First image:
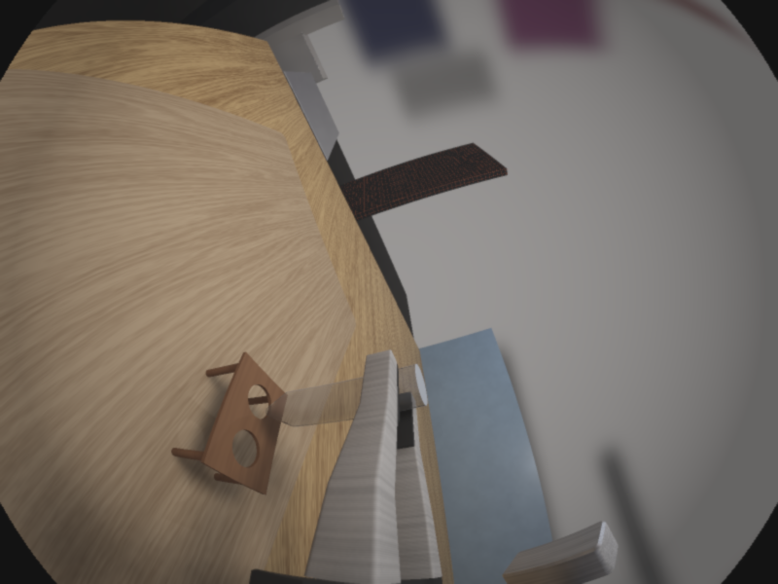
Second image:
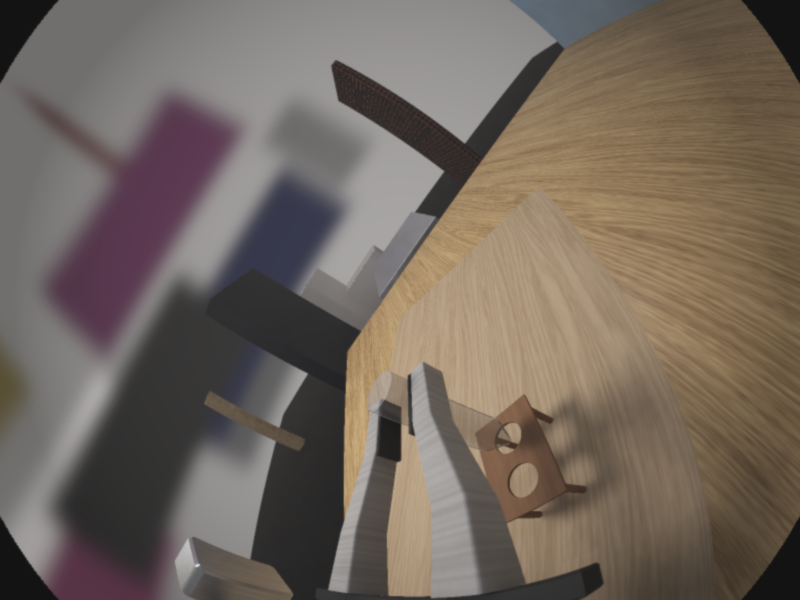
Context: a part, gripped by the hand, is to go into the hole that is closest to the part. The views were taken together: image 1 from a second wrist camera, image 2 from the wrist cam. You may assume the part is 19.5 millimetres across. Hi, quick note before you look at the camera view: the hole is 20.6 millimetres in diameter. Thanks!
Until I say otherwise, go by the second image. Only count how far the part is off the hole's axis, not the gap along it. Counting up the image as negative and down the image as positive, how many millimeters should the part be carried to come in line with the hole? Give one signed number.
-1.7 mm

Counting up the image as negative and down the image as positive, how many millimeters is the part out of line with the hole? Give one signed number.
+1.7 mm

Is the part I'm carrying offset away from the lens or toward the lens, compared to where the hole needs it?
It's offset toward the lens.

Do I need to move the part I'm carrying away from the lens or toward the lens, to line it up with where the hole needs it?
I need to move it away from the lens.
